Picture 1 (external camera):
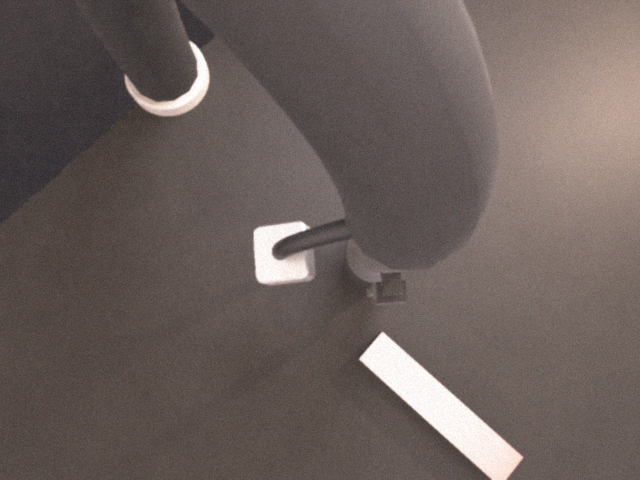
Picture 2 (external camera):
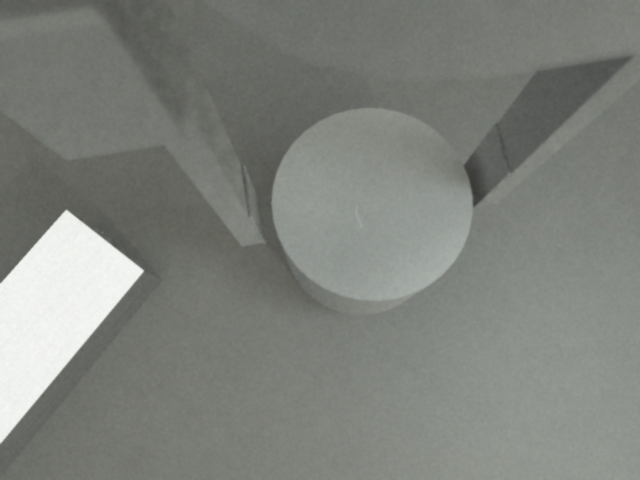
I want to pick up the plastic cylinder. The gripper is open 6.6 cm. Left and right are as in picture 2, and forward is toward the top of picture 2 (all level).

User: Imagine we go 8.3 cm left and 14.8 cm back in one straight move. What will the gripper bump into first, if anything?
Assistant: The plastic cylinder
